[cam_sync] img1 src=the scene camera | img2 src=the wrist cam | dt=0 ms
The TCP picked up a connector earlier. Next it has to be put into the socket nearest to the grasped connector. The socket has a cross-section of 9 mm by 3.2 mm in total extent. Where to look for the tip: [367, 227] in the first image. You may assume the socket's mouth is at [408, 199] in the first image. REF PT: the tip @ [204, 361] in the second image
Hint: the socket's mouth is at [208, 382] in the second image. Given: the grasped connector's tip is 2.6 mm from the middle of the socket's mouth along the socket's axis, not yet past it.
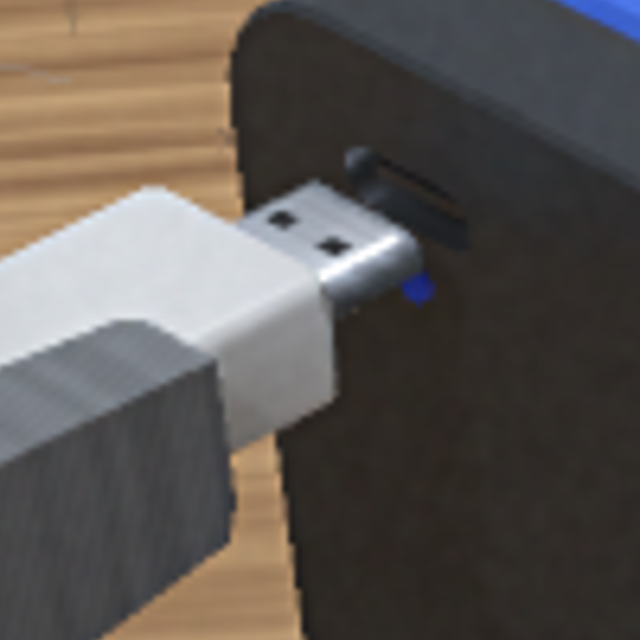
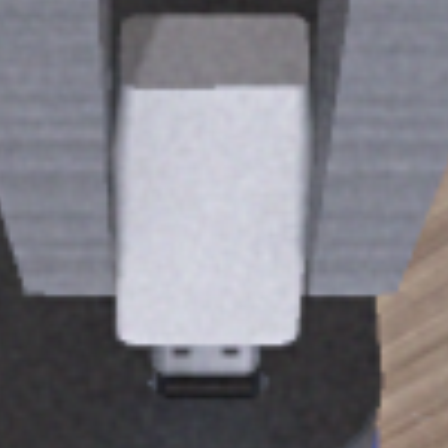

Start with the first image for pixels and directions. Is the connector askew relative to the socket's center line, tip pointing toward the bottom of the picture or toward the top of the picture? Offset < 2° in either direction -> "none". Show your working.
Tip at [367, 227]
10 mm back along its center line: [194, 316]
If it were straight, that would be at [193, 316]
The difference has a component of 0.4 px toward the bottom of the picture
At about 22.2 px/mm, that's 0.4 / 22.2 = 0.0 mm
Its tail end leans asin(0.0 / 10) = 0° that way
Answer: none
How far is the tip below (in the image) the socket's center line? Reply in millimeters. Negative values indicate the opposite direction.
0.3
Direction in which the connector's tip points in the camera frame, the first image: [0.66, -0.39, 0.64]
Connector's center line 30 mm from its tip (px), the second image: [213, 97]
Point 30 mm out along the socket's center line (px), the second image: [218, 126]
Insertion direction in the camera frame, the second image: [0.02, 0.56, 0.83]
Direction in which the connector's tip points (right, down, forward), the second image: [0.03, 0.56, 0.83]
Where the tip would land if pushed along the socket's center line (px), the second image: [204, 380]
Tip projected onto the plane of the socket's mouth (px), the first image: [412, 203]
